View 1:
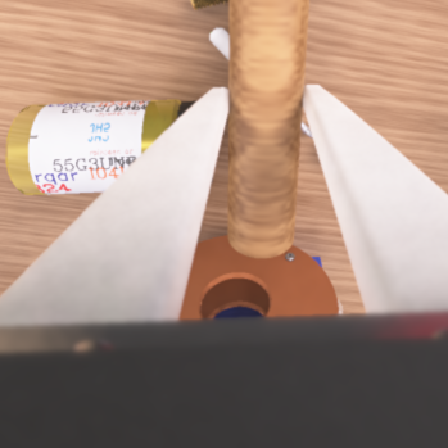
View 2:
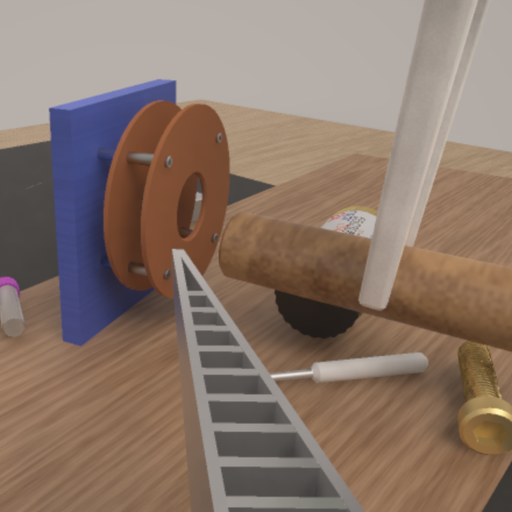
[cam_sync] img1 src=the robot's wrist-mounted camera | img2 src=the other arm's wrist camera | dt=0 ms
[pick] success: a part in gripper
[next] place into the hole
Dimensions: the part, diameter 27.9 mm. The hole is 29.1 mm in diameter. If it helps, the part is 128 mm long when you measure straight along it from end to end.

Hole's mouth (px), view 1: (235, 300)
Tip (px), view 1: (260, 237)
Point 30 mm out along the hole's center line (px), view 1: (231, 242)
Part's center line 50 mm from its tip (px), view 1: (264, 129)
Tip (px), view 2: (232, 243)
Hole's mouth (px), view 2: (192, 206)
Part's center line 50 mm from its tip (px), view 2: (351, 272)
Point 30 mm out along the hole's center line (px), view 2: (257, 217)
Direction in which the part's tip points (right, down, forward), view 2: [-0.84, -0.24, 0.49]
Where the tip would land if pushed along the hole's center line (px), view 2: (180, 234)
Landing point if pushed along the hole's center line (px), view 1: (262, 282)
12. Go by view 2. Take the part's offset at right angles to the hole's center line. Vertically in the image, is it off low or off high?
Low
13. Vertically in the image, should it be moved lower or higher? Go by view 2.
Higher
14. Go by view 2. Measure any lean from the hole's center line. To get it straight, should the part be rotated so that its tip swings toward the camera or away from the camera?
Toward the camera
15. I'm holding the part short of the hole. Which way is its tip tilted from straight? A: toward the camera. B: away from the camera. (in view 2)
B
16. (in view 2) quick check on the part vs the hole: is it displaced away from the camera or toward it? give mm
toward the camera, 8 mm
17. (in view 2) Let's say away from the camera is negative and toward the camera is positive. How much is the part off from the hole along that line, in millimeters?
+8 mm
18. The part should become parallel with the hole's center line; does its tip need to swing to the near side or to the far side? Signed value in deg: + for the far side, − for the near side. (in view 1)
1
